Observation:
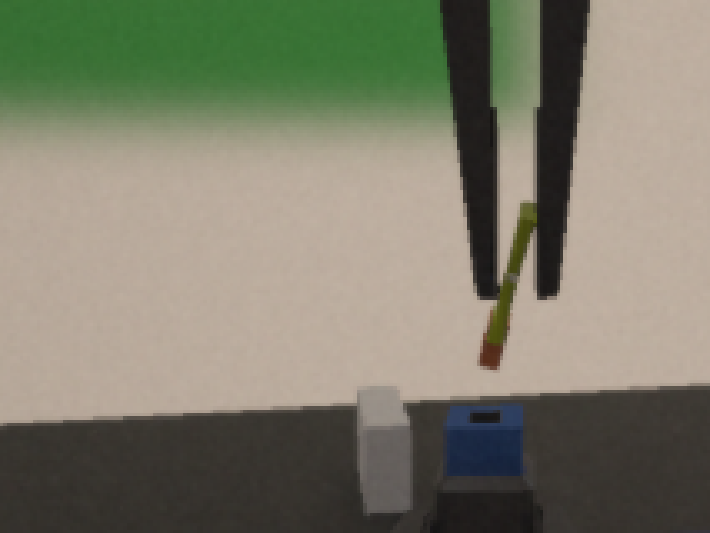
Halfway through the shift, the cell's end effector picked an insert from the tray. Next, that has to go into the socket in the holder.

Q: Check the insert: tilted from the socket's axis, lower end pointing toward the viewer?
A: No
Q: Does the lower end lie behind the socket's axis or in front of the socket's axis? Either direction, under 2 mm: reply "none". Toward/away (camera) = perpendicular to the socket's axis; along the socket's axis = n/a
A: Behind
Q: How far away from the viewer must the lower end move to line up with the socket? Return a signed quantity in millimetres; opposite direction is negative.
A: -34.6
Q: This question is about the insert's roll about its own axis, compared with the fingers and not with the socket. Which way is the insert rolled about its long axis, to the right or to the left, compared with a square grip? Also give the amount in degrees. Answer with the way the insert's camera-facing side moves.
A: Unclear from this view: probably between 39.0° left and 6.0° right. A closer look or another angle would help.
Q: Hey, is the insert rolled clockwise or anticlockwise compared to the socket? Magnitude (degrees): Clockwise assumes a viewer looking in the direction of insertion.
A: Unclear from this view: somewhere between 35.0° clockwise and 10.0° anticlockwise. A closer look or another angle would help.
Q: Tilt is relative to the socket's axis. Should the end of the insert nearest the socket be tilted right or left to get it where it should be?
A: right
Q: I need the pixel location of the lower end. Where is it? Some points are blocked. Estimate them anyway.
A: (488, 361)
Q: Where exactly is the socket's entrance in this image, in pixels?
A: (485, 416)
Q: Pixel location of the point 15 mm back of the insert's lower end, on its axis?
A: (509, 283)
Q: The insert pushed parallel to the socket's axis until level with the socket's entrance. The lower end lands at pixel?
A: (488, 369)
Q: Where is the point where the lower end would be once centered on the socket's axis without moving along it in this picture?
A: (485, 406)
